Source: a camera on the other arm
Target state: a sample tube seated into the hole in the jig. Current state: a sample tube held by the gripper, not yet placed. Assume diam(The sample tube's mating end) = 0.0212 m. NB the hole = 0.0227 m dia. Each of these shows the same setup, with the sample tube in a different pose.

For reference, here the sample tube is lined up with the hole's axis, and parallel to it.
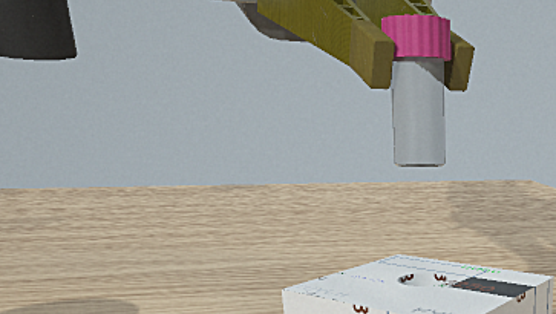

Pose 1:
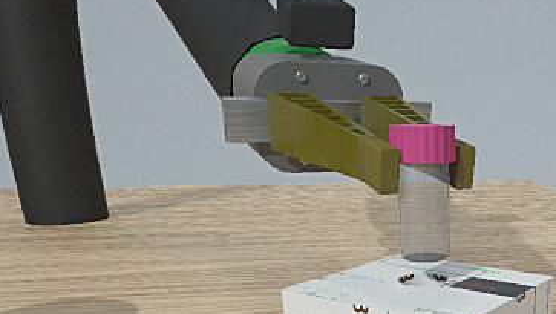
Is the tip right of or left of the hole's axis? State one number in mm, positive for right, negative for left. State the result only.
1
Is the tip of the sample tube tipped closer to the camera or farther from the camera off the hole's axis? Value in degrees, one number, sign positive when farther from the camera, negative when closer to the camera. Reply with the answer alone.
1
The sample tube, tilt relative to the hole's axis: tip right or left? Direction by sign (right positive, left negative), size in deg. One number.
0
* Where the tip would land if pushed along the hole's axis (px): [426, 281]

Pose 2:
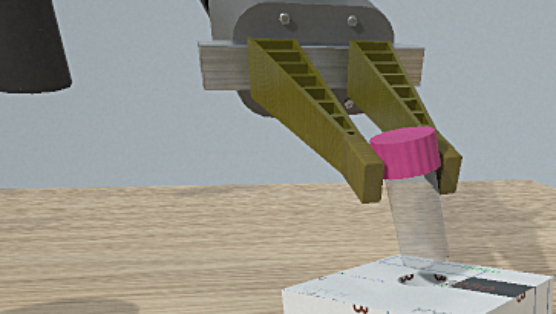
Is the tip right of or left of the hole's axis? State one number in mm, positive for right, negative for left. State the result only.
2
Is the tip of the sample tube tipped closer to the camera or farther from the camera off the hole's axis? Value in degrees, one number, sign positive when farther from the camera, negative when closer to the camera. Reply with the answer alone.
10
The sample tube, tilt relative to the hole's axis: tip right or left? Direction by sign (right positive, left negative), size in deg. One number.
9
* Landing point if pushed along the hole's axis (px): [426, 278]

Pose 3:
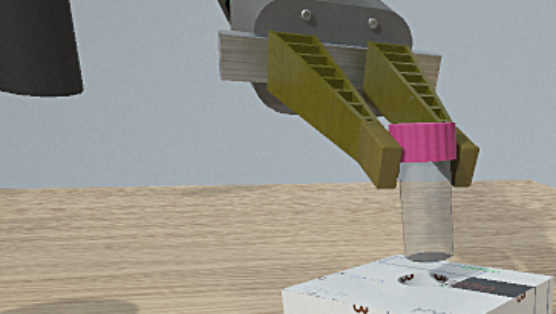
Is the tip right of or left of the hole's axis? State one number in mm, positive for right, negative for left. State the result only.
3
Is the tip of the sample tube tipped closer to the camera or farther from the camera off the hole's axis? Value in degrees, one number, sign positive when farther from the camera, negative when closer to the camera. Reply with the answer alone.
1
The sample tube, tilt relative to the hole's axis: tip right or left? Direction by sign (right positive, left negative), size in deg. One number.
2
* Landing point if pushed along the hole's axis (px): [430, 283]

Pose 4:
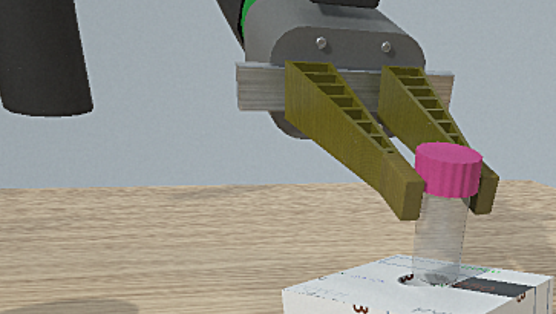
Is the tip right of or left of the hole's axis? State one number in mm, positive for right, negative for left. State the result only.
5
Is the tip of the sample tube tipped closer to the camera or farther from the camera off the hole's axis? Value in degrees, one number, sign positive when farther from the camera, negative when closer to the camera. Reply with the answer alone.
14
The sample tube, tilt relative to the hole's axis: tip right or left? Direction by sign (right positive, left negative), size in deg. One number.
-7
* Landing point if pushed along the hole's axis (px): [434, 279]

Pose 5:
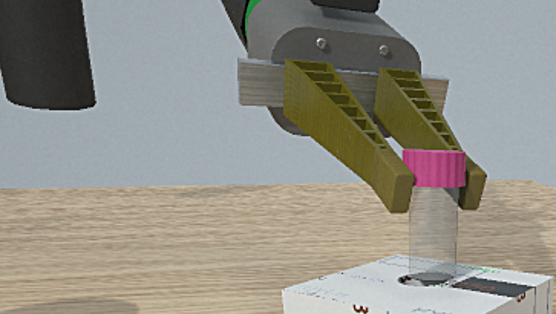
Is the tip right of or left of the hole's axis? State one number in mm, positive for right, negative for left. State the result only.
4
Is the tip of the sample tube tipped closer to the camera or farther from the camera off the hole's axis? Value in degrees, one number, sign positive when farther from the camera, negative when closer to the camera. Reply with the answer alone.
-1
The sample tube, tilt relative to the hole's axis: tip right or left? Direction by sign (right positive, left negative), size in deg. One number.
-2
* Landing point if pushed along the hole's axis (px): [432, 278]

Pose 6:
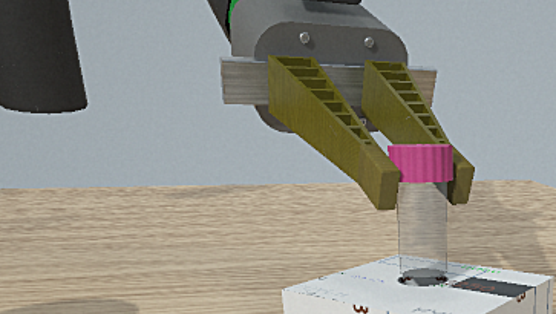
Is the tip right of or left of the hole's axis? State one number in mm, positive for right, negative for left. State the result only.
0
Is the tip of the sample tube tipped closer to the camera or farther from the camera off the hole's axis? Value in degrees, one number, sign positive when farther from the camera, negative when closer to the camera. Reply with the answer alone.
0
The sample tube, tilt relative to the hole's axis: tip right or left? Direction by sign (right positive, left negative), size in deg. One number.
0
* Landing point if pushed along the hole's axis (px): [423, 279]
